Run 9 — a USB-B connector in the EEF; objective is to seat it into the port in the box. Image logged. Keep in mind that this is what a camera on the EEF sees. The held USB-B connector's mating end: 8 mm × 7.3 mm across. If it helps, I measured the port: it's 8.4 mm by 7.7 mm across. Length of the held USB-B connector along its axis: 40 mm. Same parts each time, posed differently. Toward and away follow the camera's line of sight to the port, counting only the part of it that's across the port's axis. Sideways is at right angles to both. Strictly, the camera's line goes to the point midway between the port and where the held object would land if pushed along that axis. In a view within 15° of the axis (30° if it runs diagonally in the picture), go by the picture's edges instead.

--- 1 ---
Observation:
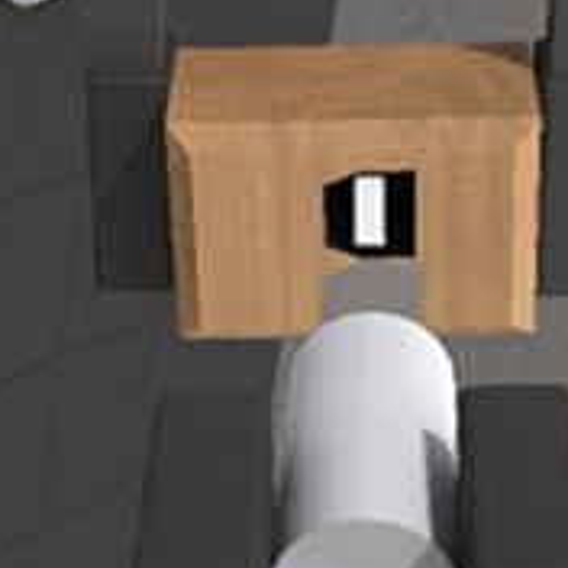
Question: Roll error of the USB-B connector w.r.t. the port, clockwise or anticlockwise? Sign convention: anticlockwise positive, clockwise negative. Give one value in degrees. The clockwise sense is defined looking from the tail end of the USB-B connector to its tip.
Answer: 0
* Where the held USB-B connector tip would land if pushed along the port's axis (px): [371, 197]
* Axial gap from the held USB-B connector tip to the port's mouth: 17.5 mm

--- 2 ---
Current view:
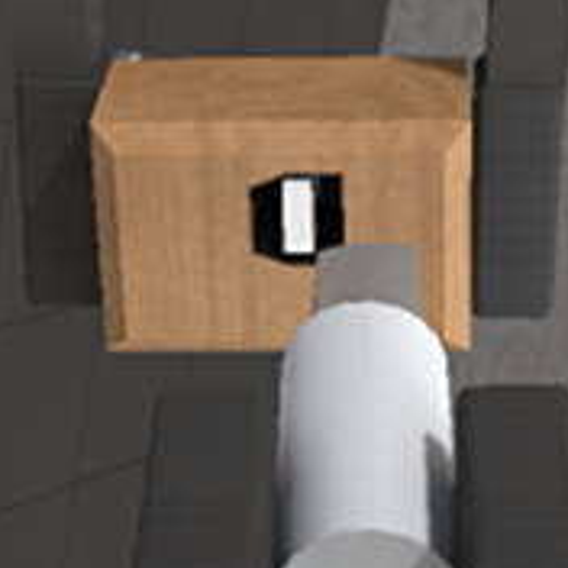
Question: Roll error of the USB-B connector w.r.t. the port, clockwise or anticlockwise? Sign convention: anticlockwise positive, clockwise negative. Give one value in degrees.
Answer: -6
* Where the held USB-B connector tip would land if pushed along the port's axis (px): [366, 214]
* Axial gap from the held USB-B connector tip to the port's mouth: 13.3 mm

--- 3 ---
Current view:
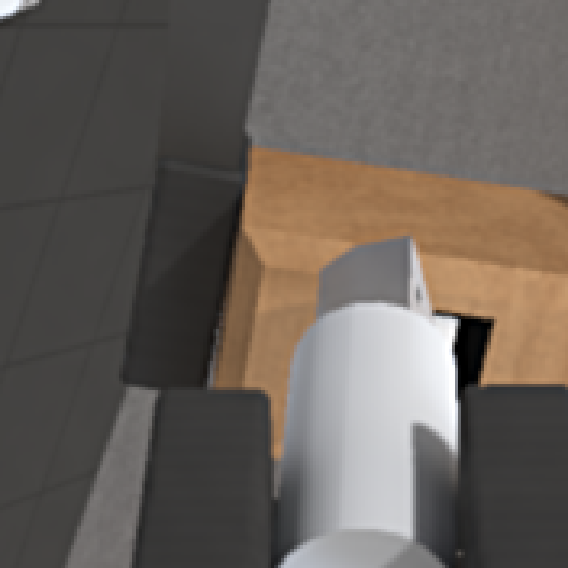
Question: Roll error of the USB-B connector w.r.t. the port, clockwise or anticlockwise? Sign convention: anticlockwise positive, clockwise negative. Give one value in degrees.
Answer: 24
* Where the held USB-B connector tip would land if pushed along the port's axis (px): [376, 266]
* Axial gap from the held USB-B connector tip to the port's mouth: 3.6 mm

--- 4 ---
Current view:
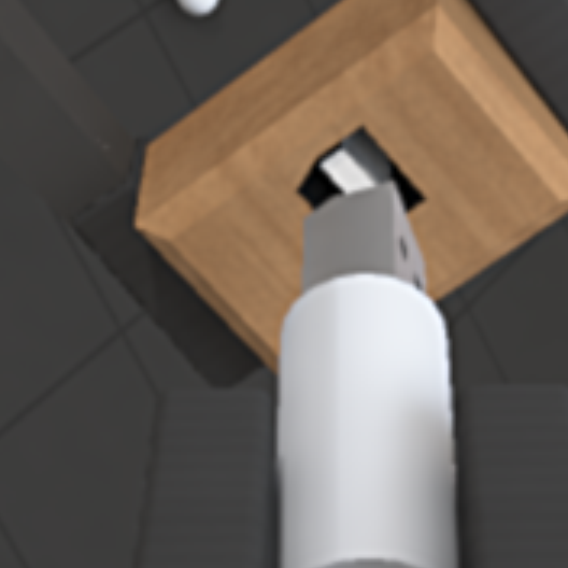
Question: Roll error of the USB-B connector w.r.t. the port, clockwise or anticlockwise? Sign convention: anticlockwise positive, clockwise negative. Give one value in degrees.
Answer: -20
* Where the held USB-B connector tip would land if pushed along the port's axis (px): [359, 169]
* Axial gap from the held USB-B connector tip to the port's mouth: 10.5 mm

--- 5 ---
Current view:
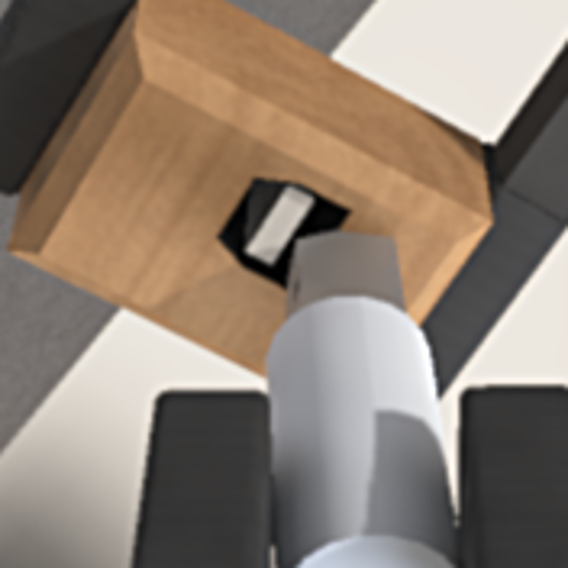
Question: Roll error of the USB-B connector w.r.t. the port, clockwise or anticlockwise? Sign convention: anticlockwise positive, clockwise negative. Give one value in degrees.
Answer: 22
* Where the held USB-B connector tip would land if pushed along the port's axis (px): [337, 273]
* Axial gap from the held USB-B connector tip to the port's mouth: 0.4 mm

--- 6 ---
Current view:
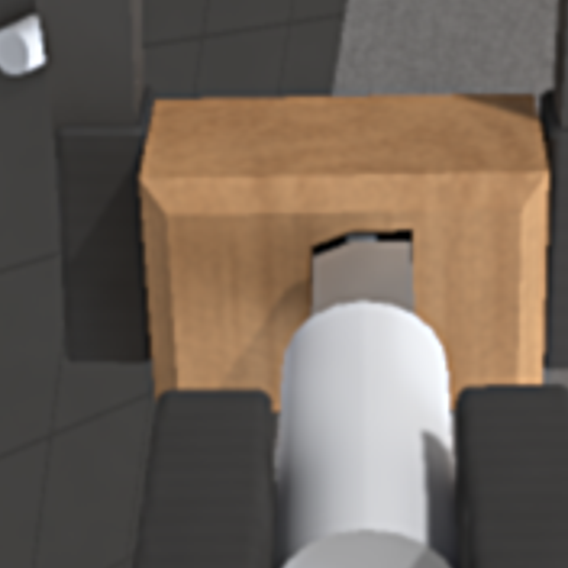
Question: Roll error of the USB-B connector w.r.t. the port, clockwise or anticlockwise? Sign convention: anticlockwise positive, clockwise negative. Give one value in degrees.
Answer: 0
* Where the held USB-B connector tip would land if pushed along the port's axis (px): [362, 279]
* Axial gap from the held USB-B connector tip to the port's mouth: 1.3 mm

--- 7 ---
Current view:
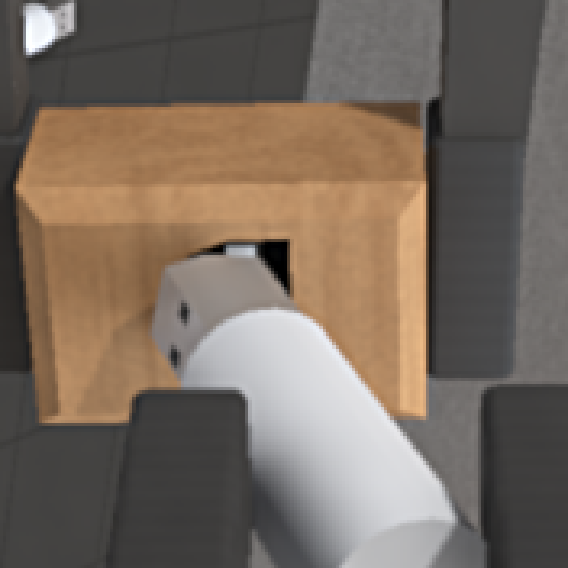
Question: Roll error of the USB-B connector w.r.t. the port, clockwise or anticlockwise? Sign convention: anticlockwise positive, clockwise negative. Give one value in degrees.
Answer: -15
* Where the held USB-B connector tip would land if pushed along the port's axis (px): [203, 290]
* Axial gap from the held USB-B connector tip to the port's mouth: 1.7 mm

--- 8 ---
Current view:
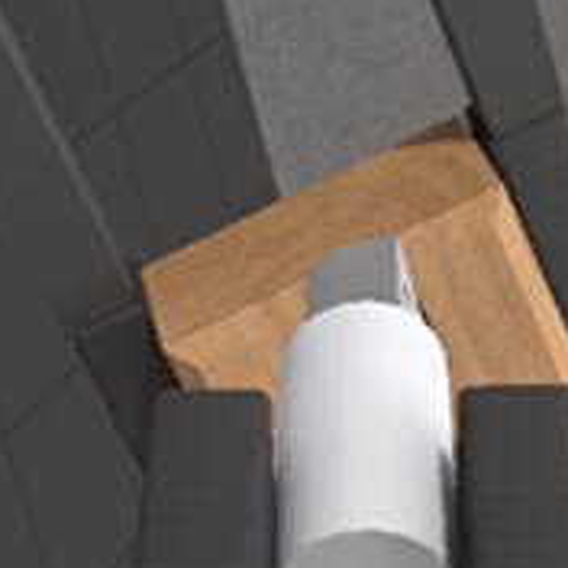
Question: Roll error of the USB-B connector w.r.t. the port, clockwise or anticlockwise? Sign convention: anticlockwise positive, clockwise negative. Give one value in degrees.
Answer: -8
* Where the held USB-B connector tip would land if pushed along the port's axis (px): [335, 229]
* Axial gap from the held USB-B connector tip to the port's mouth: 10.2 mm
